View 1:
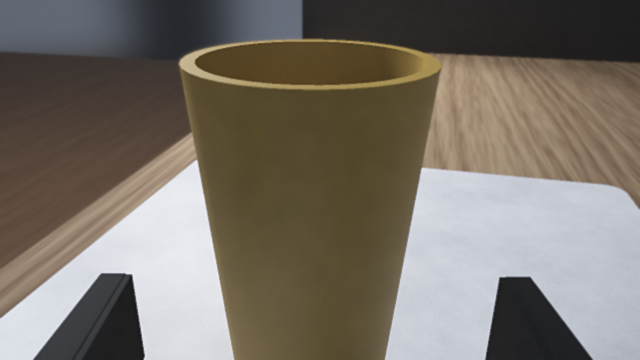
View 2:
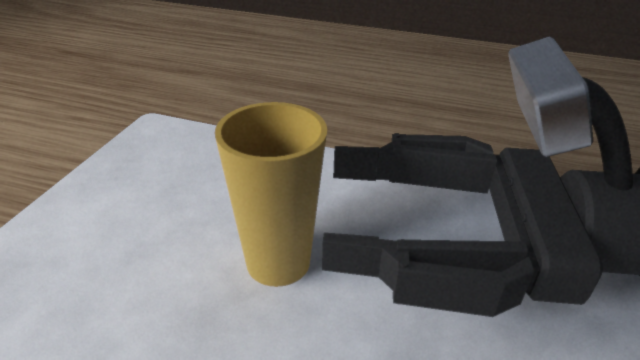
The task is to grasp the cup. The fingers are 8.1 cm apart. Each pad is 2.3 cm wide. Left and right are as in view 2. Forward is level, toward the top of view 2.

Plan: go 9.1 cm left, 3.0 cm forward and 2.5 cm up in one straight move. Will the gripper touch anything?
Yes.
